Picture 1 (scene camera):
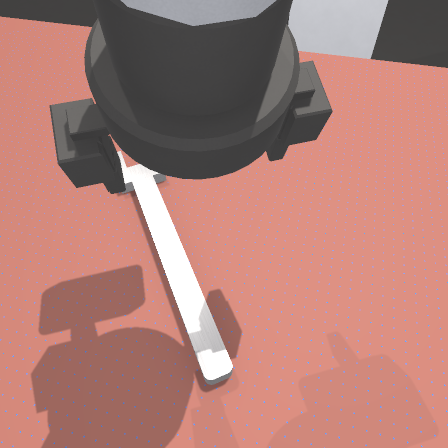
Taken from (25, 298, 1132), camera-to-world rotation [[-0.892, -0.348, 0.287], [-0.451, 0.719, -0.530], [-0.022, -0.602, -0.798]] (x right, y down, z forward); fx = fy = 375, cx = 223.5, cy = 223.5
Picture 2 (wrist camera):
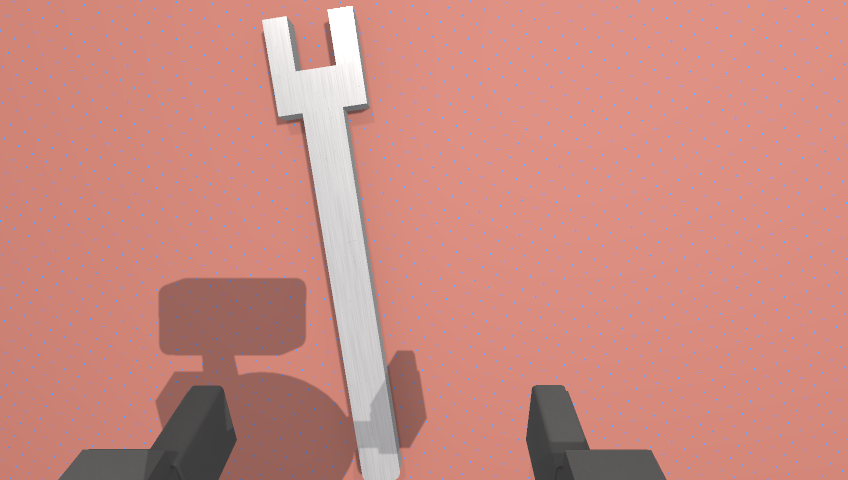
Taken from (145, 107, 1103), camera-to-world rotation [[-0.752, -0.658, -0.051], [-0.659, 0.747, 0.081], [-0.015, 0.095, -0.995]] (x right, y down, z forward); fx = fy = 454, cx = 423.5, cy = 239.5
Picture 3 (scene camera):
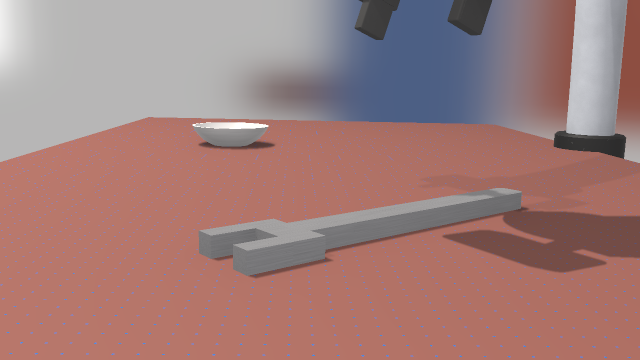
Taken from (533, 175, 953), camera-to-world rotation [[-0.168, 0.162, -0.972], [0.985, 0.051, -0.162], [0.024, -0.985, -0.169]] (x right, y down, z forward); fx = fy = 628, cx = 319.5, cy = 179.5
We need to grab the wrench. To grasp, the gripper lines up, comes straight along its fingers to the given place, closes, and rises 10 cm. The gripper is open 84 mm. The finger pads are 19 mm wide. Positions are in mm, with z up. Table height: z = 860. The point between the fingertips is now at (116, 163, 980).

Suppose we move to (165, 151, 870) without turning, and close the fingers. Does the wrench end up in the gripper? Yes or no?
Yes

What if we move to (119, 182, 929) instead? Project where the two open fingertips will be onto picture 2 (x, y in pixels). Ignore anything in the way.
(249, 381) and (460, 381)

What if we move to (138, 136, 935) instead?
(281, 267) and (506, 266)

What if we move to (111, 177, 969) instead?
(229, 438) and (499, 438)

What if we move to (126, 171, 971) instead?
(201, 399) and (478, 399)

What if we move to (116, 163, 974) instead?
(241, 402) and (523, 402)

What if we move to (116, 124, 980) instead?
(317, 314) and (623, 313)
